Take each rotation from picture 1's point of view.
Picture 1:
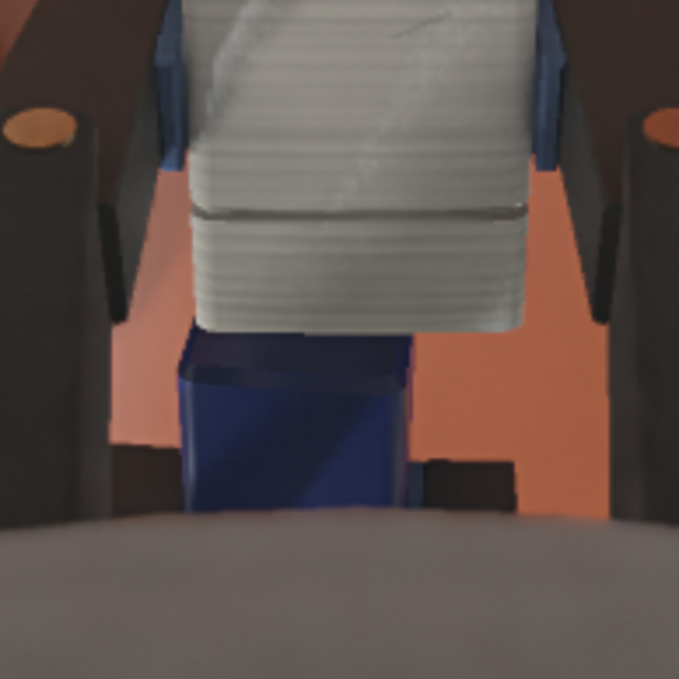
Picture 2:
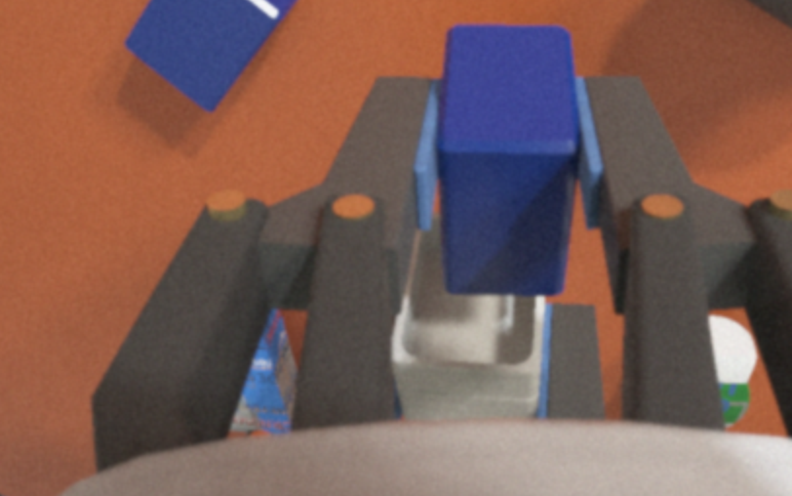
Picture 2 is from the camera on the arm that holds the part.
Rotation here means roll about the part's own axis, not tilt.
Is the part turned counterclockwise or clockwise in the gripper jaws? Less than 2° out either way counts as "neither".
neither
